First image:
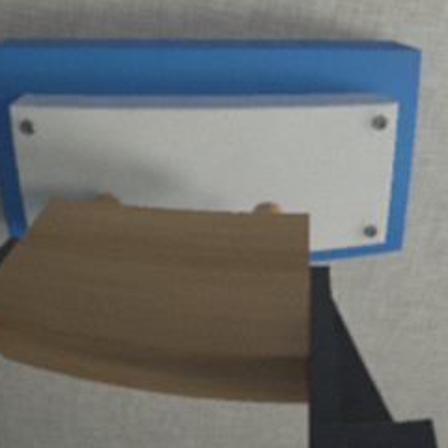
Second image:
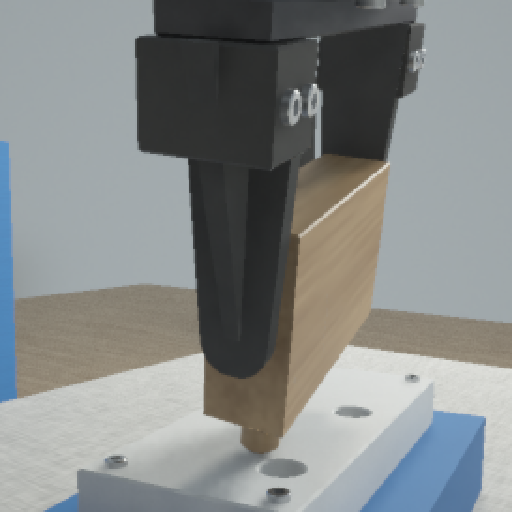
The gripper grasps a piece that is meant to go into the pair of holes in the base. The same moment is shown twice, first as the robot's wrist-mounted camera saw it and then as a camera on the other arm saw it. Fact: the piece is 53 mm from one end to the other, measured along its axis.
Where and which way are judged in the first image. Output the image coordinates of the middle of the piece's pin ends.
[185, 210]
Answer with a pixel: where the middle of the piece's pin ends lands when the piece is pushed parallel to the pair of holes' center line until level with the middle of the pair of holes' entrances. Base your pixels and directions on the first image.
[185, 199]
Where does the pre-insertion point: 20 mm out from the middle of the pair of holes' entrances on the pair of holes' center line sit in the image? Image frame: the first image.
[161, 266]
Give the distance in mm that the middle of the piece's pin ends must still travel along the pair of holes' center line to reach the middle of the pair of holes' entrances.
6.9 mm
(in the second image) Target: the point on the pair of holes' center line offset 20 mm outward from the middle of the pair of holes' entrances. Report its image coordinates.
[323, 351]
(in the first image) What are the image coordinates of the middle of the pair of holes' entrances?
[163, 228]
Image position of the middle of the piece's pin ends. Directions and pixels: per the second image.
[295, 395]
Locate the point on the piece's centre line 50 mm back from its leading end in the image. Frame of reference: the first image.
[132, 357]
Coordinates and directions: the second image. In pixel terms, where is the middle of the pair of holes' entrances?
[321, 436]
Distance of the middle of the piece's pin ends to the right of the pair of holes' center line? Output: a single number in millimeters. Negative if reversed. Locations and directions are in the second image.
-6.4
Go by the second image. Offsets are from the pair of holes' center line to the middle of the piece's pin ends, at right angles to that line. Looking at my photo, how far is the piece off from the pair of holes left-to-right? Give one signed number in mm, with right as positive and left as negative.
-6.4 mm
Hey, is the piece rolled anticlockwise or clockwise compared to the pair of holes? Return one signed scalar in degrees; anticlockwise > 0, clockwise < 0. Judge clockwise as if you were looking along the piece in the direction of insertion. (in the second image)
3.4
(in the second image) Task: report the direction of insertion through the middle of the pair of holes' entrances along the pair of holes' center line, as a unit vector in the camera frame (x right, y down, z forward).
[-0.01, 0.99, 0.12]
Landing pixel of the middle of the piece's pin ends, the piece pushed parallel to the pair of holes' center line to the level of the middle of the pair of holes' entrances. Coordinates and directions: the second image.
[295, 422]
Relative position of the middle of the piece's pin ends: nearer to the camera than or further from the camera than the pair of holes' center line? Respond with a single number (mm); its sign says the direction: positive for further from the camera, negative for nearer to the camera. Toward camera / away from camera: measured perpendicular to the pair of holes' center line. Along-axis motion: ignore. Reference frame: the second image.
10.0
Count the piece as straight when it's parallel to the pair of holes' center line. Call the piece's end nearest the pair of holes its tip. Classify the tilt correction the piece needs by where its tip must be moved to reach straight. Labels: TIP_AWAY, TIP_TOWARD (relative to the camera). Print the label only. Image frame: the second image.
TIP_TOWARD
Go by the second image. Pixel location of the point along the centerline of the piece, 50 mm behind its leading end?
[313, 197]
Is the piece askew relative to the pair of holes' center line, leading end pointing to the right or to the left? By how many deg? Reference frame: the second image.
Left, 3.8°
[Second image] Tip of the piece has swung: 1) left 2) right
1
